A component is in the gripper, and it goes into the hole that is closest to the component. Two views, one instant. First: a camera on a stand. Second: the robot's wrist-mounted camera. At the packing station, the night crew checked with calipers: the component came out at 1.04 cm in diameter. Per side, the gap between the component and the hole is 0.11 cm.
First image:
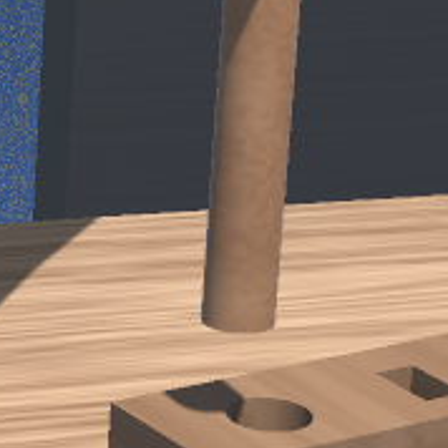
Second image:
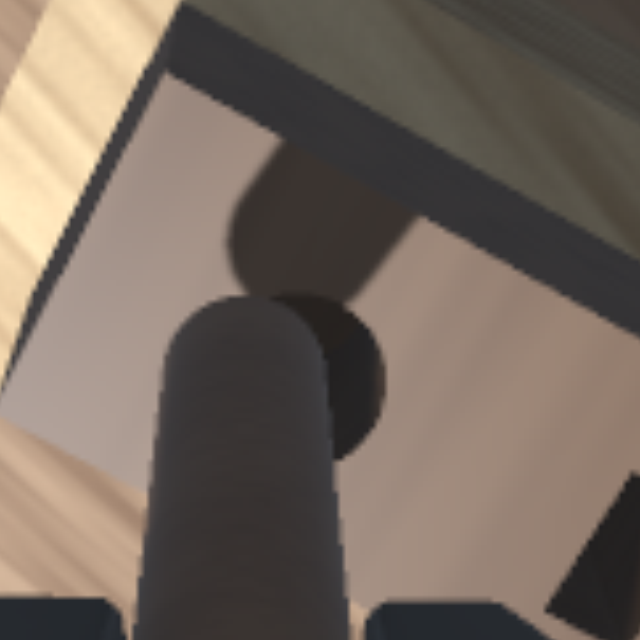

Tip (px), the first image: (237, 320)
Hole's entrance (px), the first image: (269, 414)
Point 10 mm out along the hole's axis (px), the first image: (274, 348)
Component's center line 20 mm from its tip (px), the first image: (247, 185)
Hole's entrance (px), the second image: (296, 384)
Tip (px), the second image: (243, 377)
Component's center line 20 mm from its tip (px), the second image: (243, 470)
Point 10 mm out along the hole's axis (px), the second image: (297, 424)
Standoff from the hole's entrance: 14 mm
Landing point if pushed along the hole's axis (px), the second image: (245, 321)
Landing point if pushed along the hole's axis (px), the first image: (230, 415)
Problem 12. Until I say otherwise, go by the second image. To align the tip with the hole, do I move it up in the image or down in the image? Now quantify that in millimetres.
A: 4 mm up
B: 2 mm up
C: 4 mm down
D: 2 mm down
C
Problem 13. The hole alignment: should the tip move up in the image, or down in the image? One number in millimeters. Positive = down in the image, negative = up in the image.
4
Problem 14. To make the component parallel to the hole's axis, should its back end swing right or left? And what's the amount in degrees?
0.3° left
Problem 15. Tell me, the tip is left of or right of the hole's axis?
Left
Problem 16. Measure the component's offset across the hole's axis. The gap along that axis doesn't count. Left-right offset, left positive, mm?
4 mm
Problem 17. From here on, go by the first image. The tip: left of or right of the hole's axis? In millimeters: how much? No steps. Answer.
5 mm left
